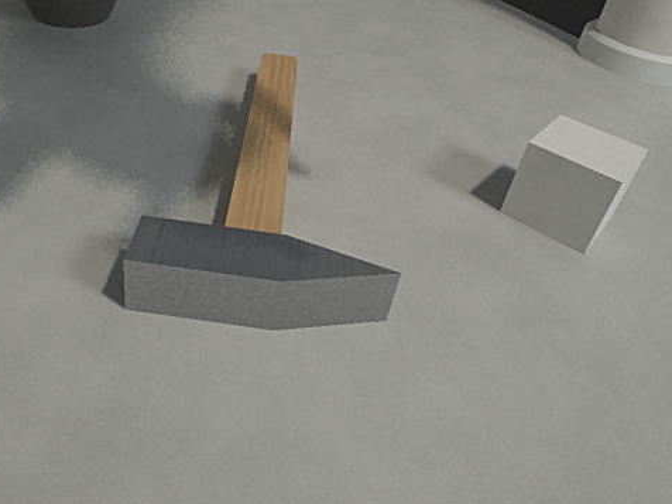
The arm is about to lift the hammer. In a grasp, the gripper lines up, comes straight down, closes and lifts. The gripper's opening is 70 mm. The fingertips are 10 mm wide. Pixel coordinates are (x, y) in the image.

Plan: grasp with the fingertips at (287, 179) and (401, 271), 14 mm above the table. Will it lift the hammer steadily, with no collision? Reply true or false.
false
